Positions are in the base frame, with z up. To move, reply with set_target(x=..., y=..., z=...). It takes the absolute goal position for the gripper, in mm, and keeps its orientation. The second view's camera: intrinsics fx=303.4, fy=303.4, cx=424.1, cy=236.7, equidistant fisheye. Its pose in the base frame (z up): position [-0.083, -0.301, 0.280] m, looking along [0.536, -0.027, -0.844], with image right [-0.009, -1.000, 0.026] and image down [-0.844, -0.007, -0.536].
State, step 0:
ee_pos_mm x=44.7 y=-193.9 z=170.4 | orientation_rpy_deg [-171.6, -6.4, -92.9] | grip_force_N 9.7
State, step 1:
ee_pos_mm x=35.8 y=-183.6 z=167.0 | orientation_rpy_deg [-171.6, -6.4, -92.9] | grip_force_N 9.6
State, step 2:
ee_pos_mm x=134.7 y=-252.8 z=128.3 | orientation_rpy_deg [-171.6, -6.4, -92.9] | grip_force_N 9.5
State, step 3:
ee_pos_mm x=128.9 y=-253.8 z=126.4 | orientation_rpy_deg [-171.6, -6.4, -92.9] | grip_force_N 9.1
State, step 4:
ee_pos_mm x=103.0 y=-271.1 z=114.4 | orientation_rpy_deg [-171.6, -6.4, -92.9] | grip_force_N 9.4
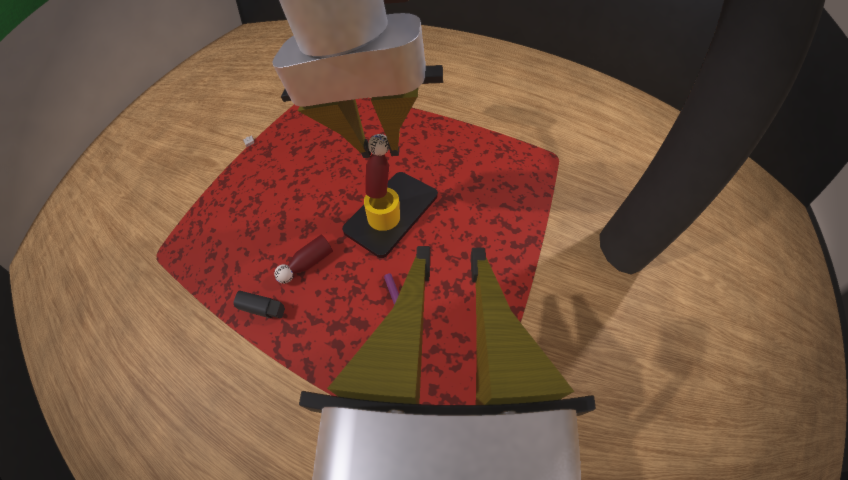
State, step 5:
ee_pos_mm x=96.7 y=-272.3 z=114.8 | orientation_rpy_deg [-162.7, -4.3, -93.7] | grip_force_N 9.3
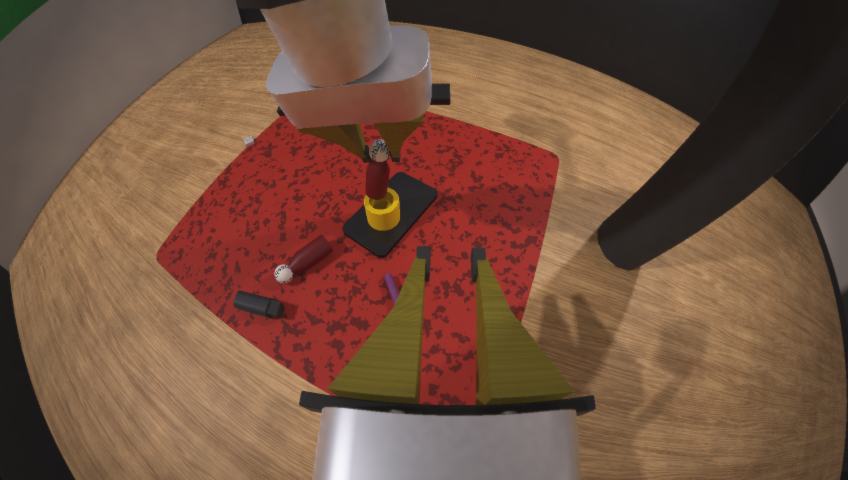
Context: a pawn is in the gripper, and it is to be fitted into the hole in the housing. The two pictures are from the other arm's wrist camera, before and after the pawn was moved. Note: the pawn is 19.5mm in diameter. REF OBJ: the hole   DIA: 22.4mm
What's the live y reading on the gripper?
-272.3 mm

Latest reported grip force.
9.3 N

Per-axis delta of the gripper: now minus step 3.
x=-32.2 y=-18.5 z=-11.6
